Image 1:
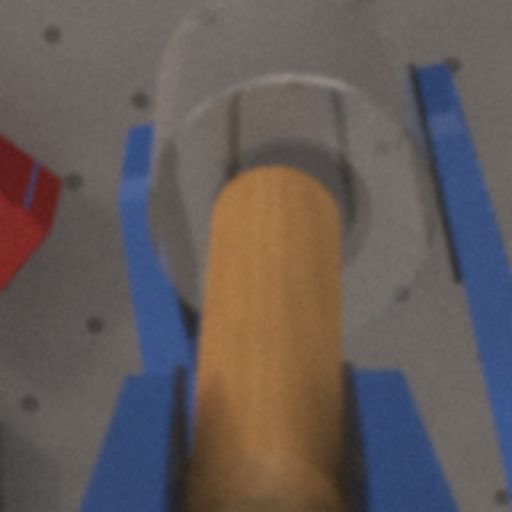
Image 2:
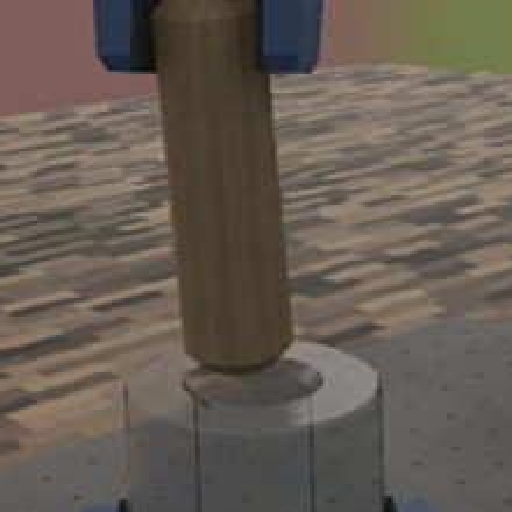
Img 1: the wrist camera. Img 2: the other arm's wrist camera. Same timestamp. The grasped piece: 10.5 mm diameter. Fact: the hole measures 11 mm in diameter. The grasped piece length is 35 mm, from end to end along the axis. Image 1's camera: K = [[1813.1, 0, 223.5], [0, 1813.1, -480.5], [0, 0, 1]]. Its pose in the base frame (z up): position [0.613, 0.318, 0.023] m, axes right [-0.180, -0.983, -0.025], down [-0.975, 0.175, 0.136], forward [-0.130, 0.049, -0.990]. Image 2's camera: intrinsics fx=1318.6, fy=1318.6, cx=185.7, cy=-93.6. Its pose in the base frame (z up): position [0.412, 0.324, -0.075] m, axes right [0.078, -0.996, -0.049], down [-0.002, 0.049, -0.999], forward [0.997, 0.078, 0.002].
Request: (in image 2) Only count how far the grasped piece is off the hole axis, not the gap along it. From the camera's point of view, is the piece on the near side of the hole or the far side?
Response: The far side.
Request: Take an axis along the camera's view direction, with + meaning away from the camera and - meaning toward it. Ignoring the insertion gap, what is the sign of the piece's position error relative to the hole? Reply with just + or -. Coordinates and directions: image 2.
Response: +
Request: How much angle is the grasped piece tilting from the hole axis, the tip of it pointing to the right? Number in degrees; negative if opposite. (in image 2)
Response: 4
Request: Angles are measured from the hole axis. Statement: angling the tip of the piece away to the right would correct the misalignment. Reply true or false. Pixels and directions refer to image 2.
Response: false
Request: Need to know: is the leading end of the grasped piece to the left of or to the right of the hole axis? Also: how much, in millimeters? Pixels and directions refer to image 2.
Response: 1.1 mm left
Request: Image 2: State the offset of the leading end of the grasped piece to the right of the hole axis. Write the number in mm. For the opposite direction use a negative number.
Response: -1.1
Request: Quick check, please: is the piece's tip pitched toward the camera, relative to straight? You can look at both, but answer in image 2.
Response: No
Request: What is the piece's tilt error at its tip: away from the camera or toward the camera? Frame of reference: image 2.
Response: The tip is off by 5° away from the camera.
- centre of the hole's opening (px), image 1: x=291, y=213
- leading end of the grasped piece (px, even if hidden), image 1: x=276, y=211
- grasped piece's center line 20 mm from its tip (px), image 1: x=270, y=376
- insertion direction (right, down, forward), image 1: [0.01, -0.13, 0.99]
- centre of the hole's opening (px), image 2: x=252, y=379
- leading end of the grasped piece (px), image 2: x=240, y=359
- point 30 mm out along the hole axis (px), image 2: x=242, y=60
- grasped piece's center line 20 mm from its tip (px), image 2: x=220, y=153
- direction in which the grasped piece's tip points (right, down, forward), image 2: [0.09, 0.99, 0.08]
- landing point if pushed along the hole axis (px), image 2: x=240, y=374
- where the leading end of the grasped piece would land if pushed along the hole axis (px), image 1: x=276, y=202
